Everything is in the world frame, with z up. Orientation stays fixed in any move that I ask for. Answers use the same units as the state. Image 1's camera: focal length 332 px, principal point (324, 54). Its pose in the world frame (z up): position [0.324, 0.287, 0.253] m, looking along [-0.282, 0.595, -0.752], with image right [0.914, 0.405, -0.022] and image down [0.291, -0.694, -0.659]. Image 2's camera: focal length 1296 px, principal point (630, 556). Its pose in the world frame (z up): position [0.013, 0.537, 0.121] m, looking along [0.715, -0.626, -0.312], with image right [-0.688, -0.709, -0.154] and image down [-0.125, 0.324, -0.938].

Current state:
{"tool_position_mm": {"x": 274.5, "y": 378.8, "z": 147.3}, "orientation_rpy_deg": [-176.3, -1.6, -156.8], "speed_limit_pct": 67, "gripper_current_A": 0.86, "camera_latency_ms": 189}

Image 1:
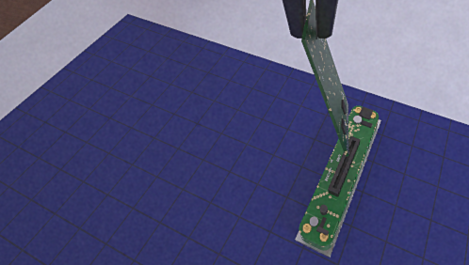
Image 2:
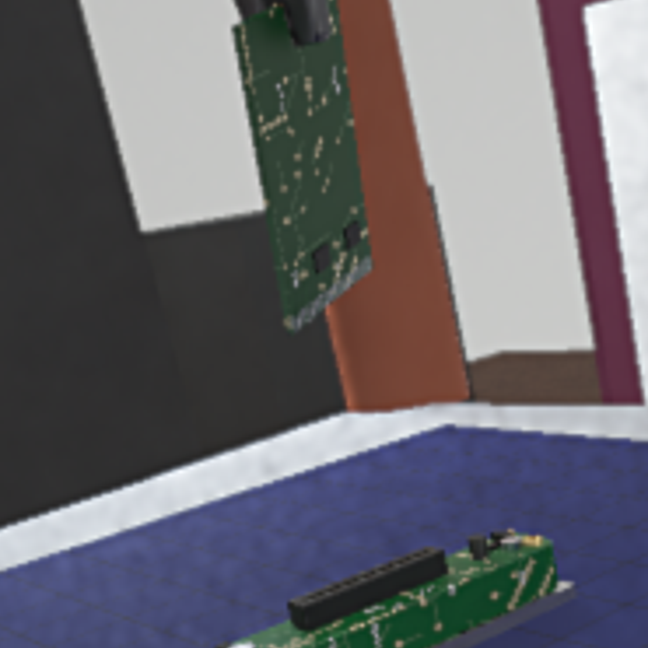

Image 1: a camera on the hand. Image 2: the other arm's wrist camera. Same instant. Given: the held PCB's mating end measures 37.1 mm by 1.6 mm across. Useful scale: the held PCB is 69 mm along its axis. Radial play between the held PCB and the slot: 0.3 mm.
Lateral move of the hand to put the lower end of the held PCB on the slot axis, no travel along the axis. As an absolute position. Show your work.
Now at {"x": 274.5, "y": 378.8, "z": 147.3}
Move by {"x": -3.3, "y": 9.4, "z": 0.0}
x: 274.5 - 3.3 = 271.2
y: 378.8 + 9.4 = 388.2
z: 147.3 + 0.0 = 147.3
Answer: {"x": 271.2, "y": 388.2, "z": 147.3}

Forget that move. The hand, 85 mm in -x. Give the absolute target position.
{"x": 189.5, "y": 378.8, "z": 147.3}
